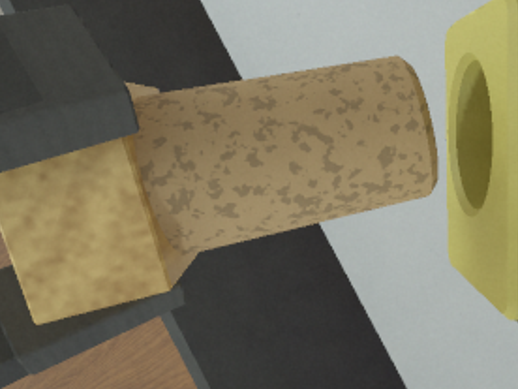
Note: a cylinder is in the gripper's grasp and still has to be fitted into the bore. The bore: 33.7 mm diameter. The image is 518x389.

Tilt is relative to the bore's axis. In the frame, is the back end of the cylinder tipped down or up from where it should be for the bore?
down

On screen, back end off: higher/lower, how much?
Lower, 11°

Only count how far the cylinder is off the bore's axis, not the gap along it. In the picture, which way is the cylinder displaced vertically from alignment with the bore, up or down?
Up

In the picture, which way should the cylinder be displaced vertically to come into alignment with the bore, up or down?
Down
